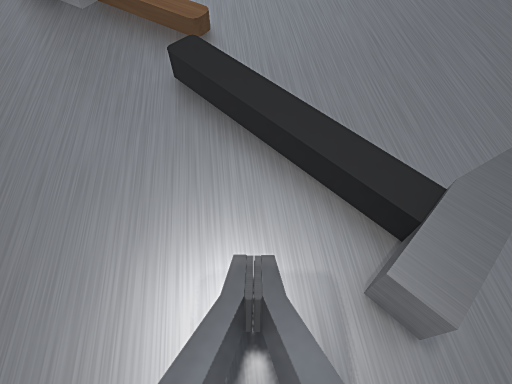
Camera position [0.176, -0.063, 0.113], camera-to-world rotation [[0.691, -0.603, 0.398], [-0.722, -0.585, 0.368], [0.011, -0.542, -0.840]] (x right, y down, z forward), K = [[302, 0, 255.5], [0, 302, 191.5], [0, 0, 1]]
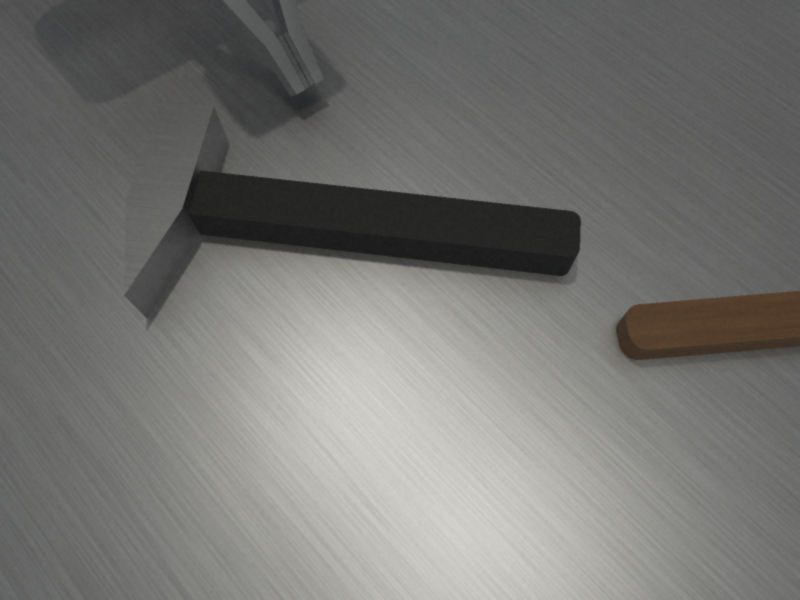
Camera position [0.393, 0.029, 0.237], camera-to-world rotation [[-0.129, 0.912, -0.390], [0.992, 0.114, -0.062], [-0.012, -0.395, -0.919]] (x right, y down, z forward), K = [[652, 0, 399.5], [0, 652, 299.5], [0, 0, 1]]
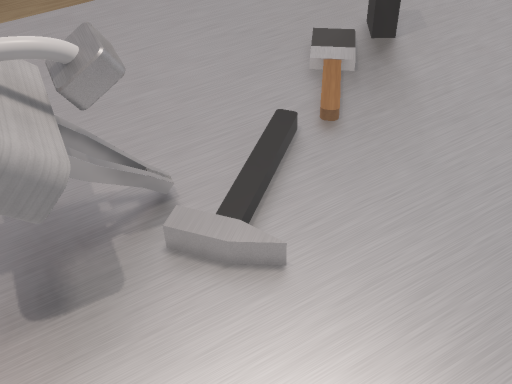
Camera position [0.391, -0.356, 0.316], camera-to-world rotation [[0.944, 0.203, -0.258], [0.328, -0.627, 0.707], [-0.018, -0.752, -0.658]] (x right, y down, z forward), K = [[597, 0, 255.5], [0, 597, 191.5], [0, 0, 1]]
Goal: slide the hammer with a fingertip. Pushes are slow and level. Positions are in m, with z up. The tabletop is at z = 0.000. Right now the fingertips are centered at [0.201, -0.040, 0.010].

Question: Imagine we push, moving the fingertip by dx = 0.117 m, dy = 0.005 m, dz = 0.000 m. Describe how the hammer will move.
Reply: It slides, and turns clockwise by about 60° (seen from above).
